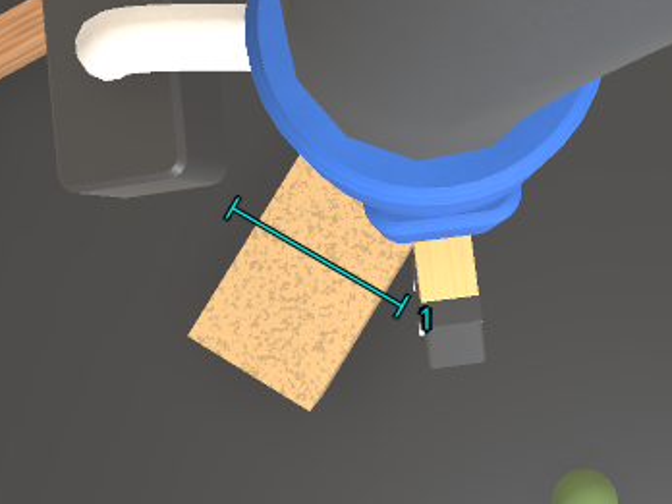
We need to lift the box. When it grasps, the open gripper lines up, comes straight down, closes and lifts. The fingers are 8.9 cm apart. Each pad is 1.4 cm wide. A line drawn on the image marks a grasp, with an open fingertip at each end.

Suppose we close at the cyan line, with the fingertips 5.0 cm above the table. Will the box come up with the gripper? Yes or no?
Yes
